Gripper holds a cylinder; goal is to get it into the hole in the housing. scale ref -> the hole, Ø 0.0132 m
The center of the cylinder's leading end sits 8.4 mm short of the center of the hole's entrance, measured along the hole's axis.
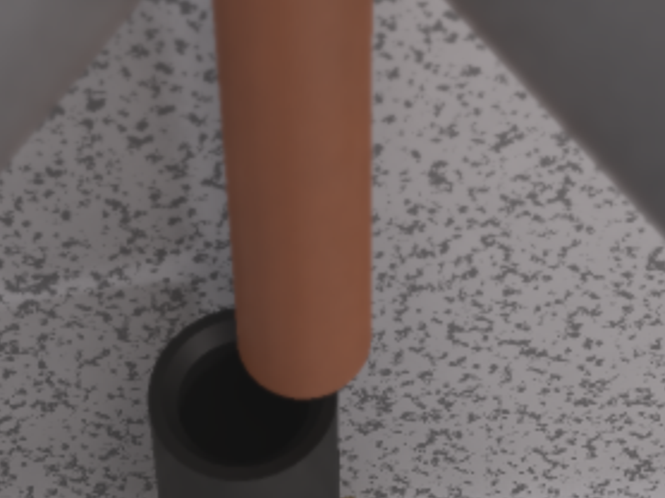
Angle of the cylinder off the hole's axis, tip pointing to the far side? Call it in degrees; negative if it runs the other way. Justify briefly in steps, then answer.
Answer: If it were straight, the cylinder would be seen about 36° from end-on
It's seen about 35° from end-on
Its rear end leans 36 - 35 = 1° to the near side, so its tip points to the far side
Answer: +1
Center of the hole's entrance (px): (243, 389)
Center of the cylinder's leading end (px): (304, 336)
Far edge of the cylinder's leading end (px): (301, 278)
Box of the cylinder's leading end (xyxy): [238, 278, 371, 398]
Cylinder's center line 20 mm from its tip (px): (299, 196)
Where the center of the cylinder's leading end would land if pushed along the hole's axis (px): (305, 390)
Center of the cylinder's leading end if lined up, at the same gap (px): (239, 334)
